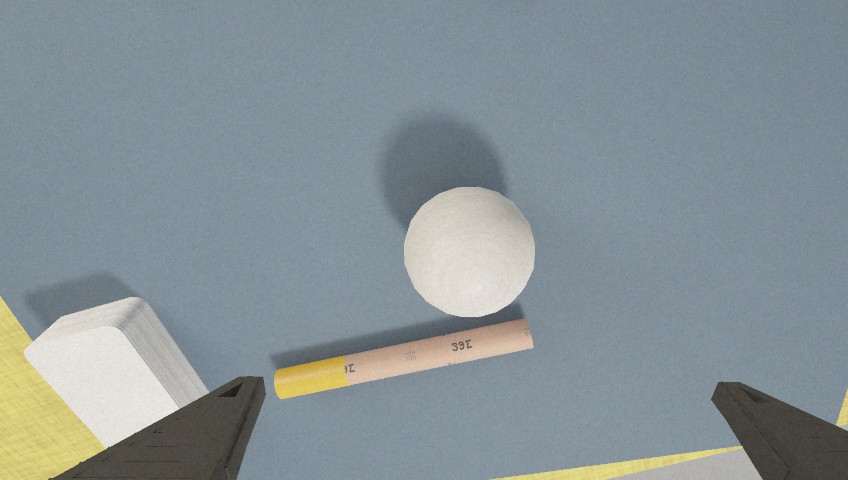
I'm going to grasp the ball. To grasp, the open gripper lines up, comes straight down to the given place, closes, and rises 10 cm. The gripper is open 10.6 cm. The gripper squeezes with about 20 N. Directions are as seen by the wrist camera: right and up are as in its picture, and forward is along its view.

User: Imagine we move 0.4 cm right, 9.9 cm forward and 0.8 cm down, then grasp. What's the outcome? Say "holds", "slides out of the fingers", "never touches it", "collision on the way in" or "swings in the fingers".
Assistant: never touches it
